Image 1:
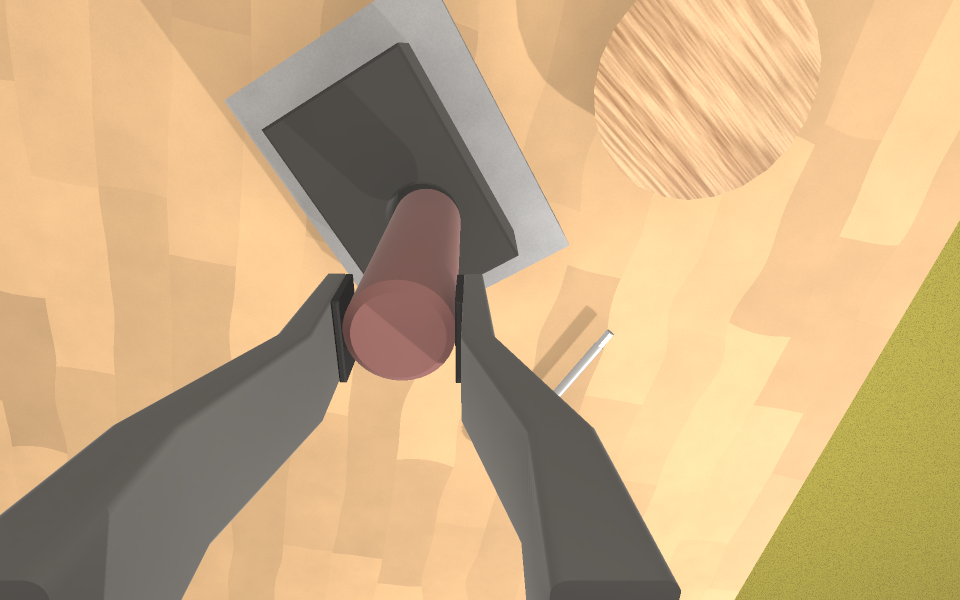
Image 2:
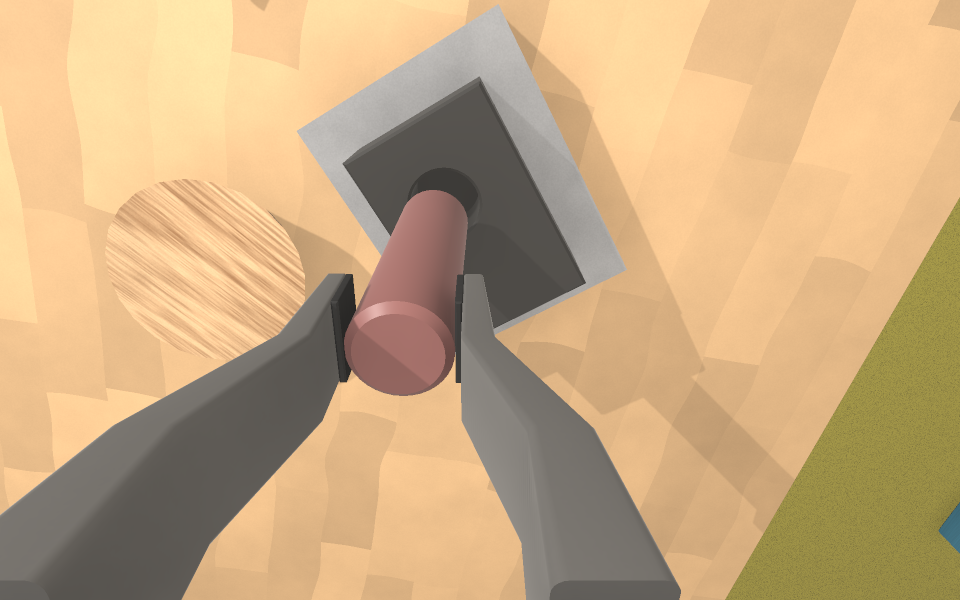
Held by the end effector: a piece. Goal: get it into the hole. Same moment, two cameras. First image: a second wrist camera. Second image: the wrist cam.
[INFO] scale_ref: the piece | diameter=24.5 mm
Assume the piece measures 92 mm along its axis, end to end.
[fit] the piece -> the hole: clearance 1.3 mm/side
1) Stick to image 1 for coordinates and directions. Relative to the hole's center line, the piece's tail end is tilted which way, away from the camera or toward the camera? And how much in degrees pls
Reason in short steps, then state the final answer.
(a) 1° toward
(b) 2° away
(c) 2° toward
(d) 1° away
If it were straight, the piece would be seen about 18° from end-on
It's seen about 16° from end-on
Its tail end leans 18 - 16 = 2° toward the camera, so its leading end points away from the camera
Answer: c
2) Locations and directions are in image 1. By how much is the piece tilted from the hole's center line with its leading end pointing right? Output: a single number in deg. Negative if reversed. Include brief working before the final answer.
Leading end at (427, 220)
50 mm back along its center line: (415, 267)
If it were straight, that would be at (413, 271)
The difference has a component of 1.5 px right
At about 3.53 px/mm, that's 1.5 / 3.53 = 0.4 mm
Its tail end leans asin(0.4 / 50) = 0° that way
Answer: 0
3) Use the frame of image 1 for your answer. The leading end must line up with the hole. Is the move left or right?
Left
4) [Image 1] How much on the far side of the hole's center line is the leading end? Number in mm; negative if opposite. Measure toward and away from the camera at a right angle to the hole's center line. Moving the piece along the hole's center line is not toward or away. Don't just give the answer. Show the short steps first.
Image 1: leading end at (427, 220), hole at (422, 218)
Image 2: leading end at (435, 220), hole at (444, 205)
Let g be the gap along the axis, d the offset away from image 1's camera, and s the offset to the right in image 1
s ≈ 2.1 mm
In image 1 it looks 0.1 mm out along the axis: 0.3 g + 0.95 d - 0.02 s = 0.1
In image 2 it looks 6.3 mm out along the axis: 0.27 g - 0.96 d - 0.1 s = 6.3
Solving: g = 11.6 mm, d = -3.5 mm
Answer: -3.5
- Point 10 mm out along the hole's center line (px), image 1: (420, 226)
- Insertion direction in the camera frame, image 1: [-0.01, -0.41, 0.91]
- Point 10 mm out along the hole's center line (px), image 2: (443, 212)
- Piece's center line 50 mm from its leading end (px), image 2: (419, 275)
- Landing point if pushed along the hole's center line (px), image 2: (437, 212)
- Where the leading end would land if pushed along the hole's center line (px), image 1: (430, 211)
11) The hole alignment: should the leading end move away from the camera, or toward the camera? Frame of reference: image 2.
Toward
